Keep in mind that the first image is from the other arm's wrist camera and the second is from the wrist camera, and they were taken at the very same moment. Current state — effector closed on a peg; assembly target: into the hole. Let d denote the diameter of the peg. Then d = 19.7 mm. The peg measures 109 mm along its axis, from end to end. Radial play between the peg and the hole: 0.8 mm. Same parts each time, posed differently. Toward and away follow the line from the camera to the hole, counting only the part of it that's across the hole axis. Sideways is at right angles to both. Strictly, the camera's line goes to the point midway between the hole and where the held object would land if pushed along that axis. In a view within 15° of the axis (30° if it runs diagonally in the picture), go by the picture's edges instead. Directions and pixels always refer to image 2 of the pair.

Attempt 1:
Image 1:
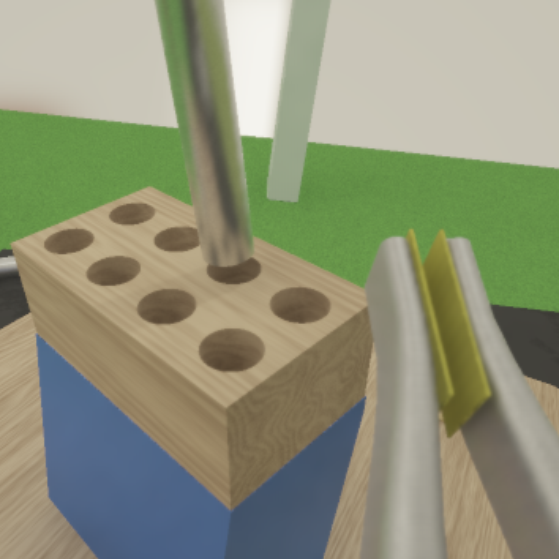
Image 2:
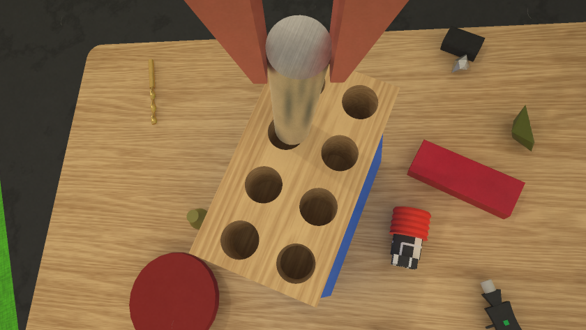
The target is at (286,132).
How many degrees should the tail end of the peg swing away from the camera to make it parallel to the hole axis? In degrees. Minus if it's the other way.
6
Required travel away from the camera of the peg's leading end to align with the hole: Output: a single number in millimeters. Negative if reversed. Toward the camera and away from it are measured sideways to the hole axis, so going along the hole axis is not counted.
1
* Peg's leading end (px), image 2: (292,127)

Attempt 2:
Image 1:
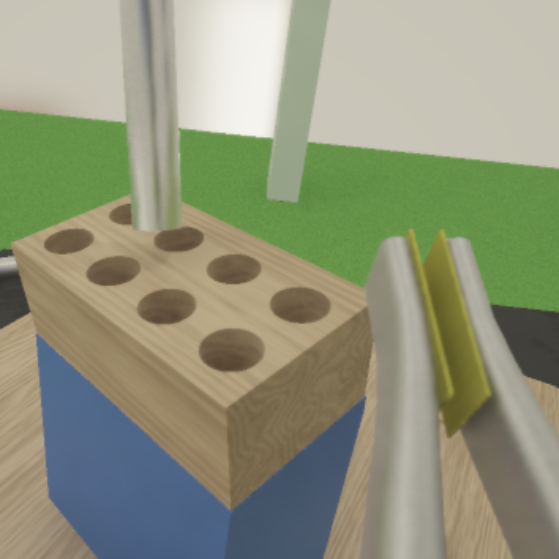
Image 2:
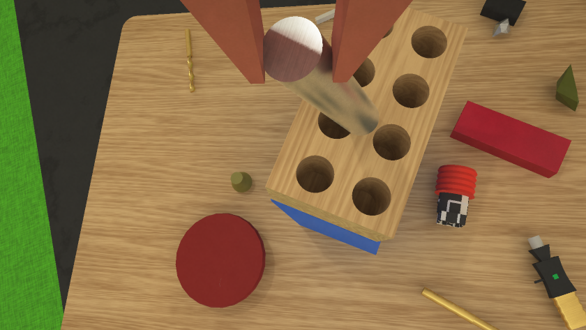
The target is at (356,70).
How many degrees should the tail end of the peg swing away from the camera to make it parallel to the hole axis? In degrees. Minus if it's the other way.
14
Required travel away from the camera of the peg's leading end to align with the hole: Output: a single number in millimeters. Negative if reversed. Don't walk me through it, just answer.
31
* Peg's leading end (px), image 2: (361,117)

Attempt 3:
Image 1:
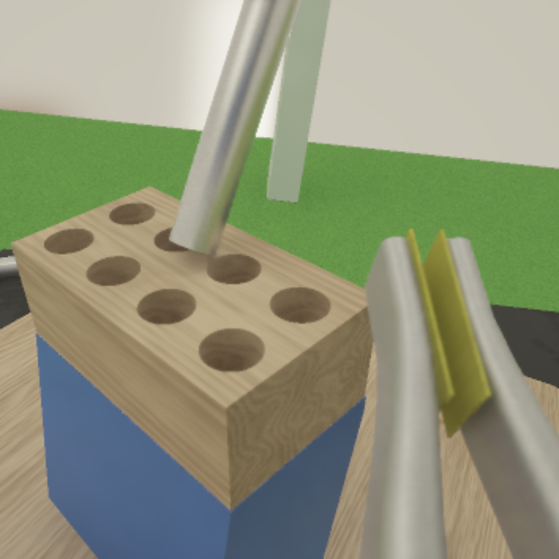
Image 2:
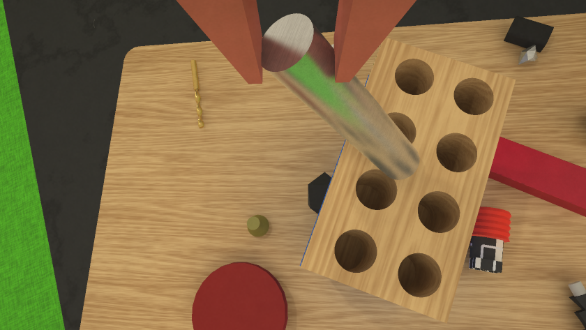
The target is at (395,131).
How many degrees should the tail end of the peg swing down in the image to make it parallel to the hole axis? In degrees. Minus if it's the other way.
8
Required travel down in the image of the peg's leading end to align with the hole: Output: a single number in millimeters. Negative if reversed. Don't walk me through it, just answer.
-18
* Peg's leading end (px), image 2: (400,161)

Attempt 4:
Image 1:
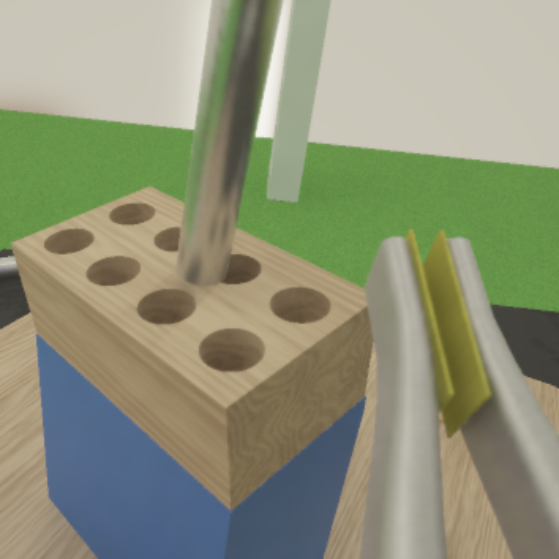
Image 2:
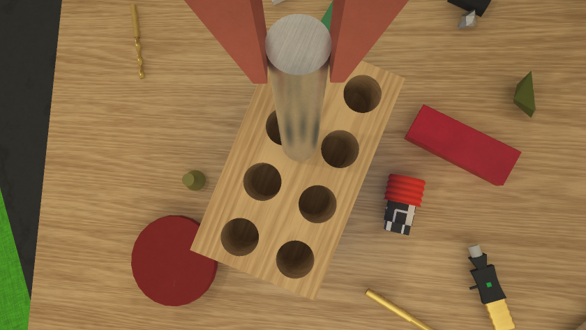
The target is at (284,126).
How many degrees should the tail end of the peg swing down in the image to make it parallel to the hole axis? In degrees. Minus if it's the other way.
12
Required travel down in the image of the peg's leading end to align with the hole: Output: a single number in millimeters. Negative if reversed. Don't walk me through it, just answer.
-10
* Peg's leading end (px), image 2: (299,143)
